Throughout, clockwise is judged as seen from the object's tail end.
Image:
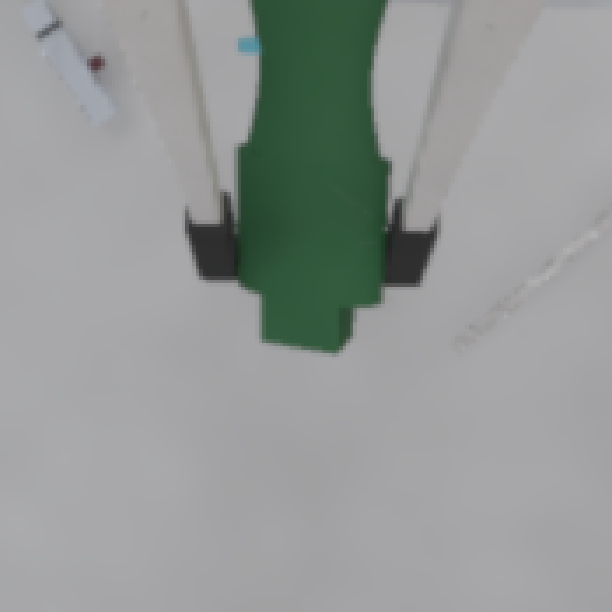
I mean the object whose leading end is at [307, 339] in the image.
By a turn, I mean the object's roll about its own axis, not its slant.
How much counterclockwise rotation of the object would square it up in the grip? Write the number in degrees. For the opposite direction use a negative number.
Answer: 19
